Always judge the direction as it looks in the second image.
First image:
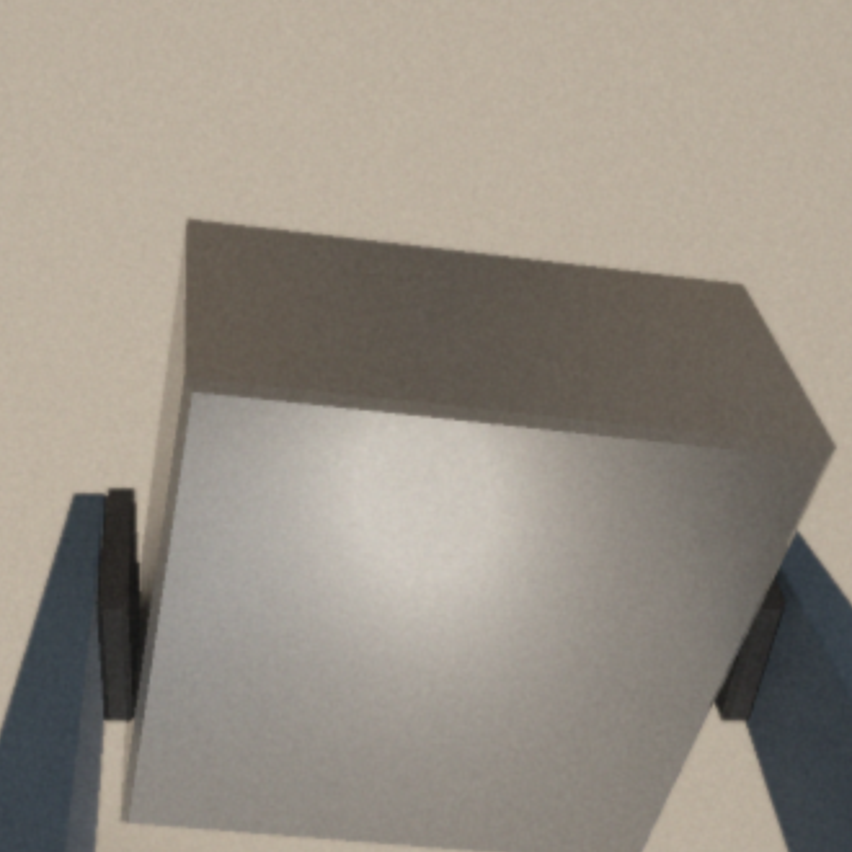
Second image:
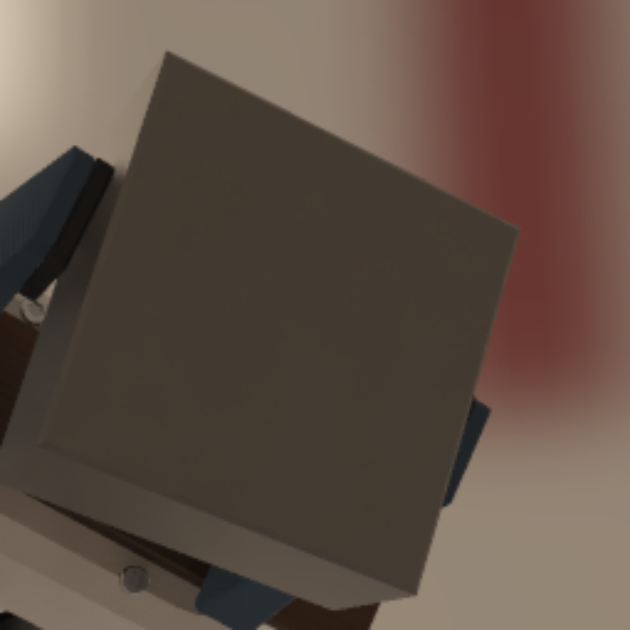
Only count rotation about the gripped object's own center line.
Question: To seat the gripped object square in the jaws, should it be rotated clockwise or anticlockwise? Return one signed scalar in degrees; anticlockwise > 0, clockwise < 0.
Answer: -8
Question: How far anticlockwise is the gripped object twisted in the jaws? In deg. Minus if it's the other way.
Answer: 8
